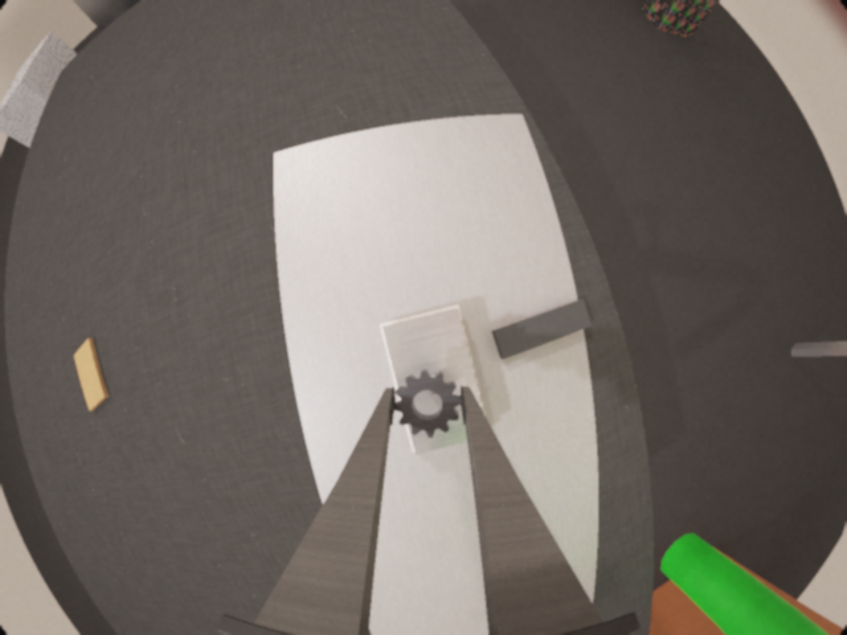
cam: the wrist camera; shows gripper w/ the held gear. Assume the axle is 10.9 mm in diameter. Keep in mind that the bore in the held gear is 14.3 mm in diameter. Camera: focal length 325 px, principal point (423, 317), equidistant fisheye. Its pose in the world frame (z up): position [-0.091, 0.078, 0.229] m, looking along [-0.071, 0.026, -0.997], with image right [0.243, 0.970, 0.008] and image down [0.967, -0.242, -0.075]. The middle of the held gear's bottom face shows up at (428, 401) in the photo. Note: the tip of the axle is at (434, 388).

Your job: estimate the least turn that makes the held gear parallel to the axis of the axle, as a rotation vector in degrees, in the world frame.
[-4, 0, 0]
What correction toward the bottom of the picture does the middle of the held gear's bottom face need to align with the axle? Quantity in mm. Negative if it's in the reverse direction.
-3.8
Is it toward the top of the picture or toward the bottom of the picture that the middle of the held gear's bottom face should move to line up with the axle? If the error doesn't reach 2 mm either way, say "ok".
Up
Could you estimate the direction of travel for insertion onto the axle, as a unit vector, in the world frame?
[0.00, 0.00, -1.00]
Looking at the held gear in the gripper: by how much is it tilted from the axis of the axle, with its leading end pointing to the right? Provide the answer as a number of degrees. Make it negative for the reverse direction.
4.1
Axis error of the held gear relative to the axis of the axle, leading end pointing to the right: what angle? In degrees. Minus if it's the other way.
4.1
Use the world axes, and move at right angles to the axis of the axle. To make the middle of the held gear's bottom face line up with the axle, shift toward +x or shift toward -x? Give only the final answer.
-x
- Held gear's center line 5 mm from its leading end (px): (427, 403)
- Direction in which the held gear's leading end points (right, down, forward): [0.06, 0.06, 1.00]
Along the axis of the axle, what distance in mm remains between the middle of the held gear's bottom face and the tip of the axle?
Can't tell exactly from nearly end-on: roughly 6 to 26 mm. A look from the side would settle it.
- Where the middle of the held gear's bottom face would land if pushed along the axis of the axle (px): (427, 395)
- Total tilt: 4.1 deg
